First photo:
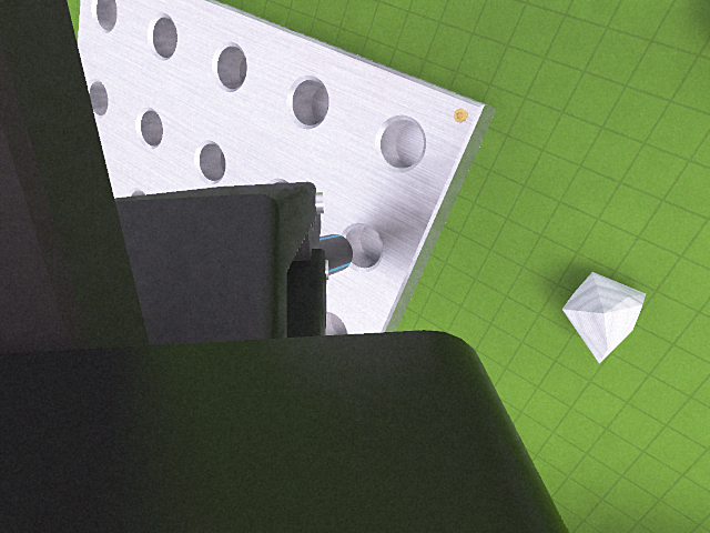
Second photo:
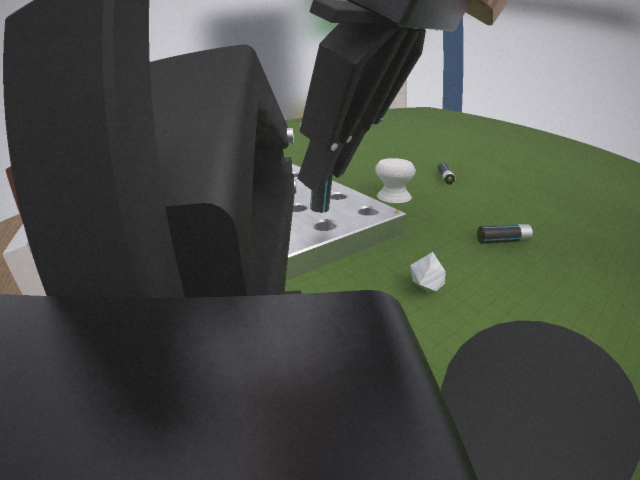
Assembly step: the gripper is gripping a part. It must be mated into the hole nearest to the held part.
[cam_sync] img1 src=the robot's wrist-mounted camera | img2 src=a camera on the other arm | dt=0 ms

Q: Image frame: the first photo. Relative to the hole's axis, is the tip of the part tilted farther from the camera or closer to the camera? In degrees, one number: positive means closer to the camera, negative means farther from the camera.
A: -7

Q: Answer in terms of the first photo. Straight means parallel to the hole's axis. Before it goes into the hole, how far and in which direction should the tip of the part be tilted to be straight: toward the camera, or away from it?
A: 7° toward the camera

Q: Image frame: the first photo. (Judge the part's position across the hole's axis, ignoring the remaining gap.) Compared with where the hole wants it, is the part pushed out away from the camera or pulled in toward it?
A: Pushed out

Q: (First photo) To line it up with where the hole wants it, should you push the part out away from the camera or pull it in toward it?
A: Pull in
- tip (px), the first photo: (335, 252)
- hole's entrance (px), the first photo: (360, 247)
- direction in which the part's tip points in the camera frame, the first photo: [0.40, -0.14, 0.90]
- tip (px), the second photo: (319, 209)
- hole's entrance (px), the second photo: (324, 224)
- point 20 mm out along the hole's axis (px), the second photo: (323, 200)
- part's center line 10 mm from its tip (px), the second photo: (320, 196)
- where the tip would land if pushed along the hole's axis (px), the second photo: (320, 223)
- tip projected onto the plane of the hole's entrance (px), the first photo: (351, 246)

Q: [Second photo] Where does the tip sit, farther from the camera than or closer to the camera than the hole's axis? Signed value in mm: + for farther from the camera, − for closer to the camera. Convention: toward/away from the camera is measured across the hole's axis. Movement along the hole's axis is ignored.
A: +2

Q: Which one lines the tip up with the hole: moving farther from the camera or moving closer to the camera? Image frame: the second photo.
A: closer
